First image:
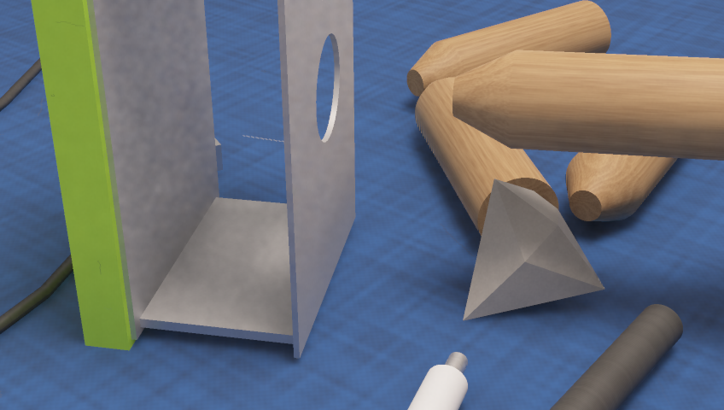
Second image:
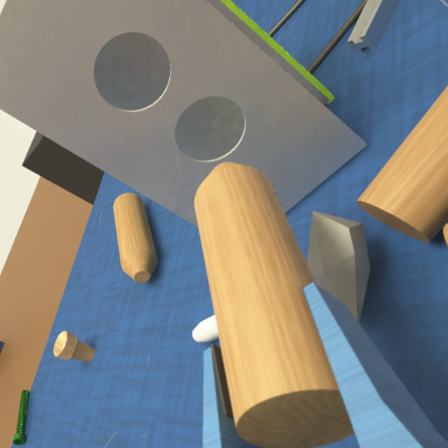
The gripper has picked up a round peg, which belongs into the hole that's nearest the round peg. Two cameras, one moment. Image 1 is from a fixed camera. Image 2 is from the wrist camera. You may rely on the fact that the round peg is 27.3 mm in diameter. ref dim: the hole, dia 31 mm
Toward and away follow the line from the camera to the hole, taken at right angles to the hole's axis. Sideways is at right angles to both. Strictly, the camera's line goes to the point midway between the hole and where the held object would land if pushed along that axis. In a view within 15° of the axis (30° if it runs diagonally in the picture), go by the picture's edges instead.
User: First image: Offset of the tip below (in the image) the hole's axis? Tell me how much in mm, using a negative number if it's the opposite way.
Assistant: -0.2
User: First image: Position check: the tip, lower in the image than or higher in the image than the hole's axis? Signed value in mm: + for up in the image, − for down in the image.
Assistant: 0.2
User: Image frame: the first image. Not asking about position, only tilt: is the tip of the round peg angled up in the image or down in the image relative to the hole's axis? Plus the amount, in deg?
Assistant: Down, 1°
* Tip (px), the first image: [454, 96]
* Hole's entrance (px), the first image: [328, 88]
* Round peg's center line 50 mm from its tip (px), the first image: [637, 105]
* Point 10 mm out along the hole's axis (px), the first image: [362, 90]
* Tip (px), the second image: [225, 174]
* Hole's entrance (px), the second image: [209, 131]
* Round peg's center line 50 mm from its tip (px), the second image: [253, 265]
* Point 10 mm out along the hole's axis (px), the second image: [213, 142]
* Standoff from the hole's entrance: 36.1 mm
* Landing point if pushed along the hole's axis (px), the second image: [210, 130]
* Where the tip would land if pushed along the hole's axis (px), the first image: [328, 87]
